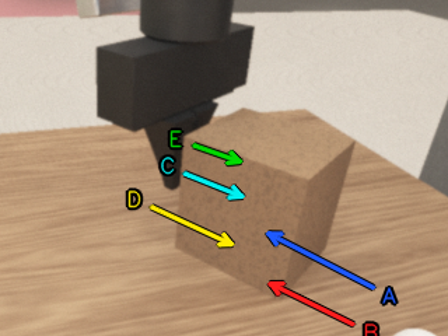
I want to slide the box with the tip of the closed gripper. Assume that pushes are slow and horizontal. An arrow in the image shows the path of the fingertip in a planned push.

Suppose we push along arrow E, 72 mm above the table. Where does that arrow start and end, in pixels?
From [194, 145] to [239, 161]

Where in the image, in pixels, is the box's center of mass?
[260, 196]

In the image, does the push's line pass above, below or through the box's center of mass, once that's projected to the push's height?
Through it

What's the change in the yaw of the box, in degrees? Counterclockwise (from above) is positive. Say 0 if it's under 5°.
0
